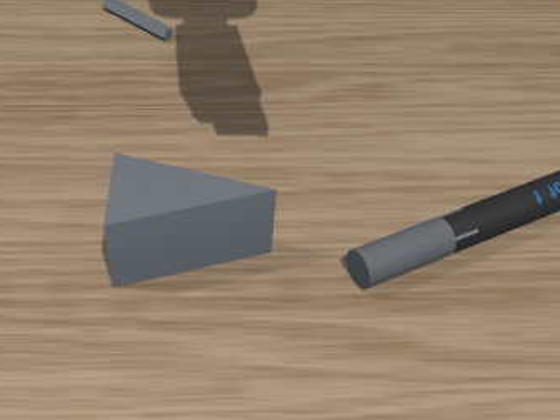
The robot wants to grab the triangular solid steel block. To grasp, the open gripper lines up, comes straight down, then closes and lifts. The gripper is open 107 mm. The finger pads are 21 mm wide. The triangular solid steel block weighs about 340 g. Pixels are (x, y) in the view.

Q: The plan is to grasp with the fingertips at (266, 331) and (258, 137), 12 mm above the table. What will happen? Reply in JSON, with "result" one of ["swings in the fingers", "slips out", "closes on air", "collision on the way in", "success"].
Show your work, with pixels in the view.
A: Way in: clear.
The fingers overlap it by 22 mm from their tips.
Width at the pads: 8 mm
Once gripped, the pads press on it about 20° from head-on.
Weight: about 340 g
Center of mass: (166, 221), 34 mm horizontally from the middle of where it's gripped
The pads can hold that.
Answer: {"result": "success"}
